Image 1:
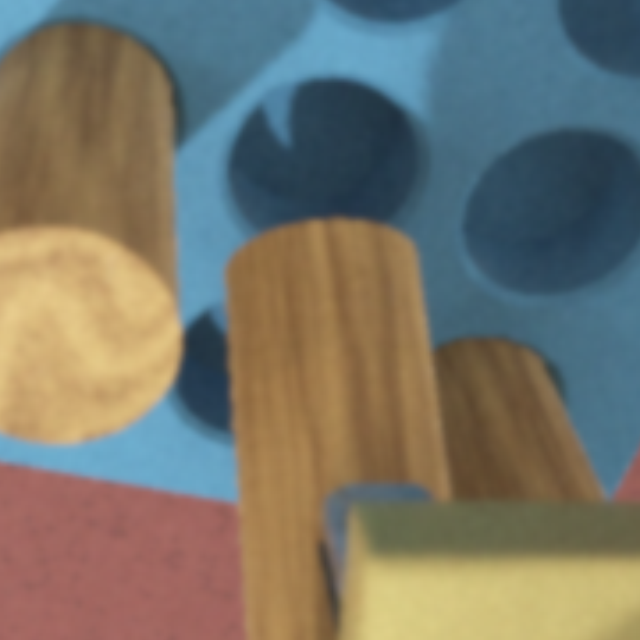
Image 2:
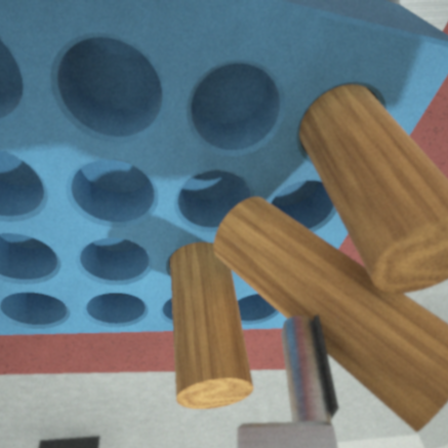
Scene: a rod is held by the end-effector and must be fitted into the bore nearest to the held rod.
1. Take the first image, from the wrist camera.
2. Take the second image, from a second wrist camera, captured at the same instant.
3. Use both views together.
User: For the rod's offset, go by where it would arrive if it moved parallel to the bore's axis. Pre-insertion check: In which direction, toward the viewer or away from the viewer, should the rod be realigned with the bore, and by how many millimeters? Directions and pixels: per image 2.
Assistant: Toward the viewer, 2.3 mm
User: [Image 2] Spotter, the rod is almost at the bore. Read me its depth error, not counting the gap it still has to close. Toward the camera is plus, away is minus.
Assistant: -2.3 mm
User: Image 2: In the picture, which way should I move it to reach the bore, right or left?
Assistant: left
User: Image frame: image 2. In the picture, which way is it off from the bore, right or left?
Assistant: right
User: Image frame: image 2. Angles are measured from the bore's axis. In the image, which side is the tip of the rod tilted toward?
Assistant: Left
